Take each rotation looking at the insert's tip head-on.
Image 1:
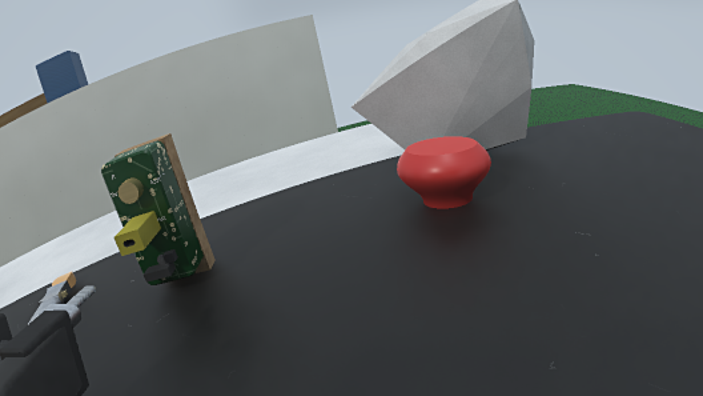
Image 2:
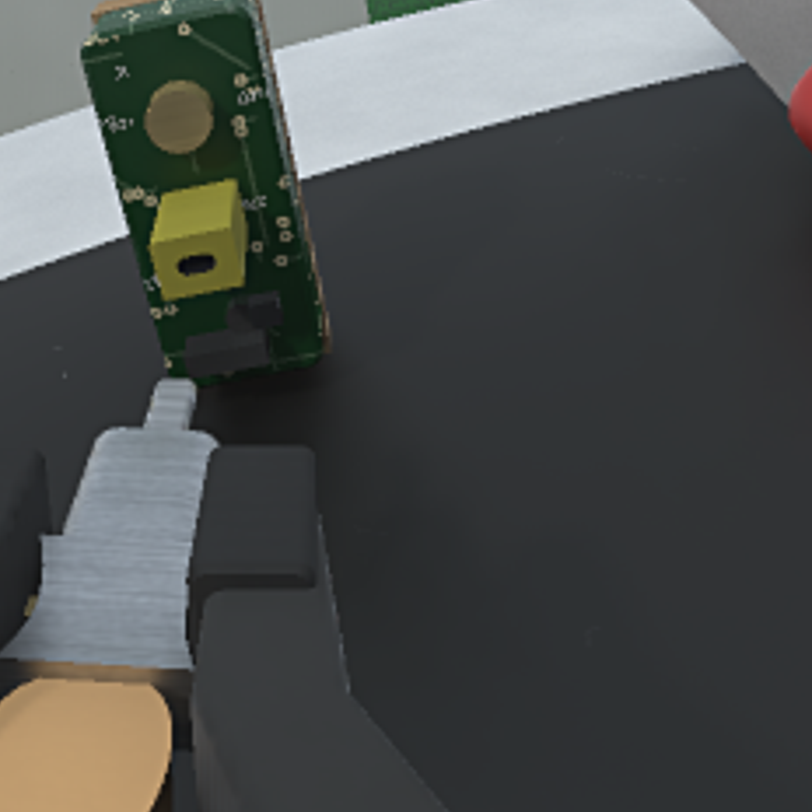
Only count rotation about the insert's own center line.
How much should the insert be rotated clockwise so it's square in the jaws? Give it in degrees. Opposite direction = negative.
3

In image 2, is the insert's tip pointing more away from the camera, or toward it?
away
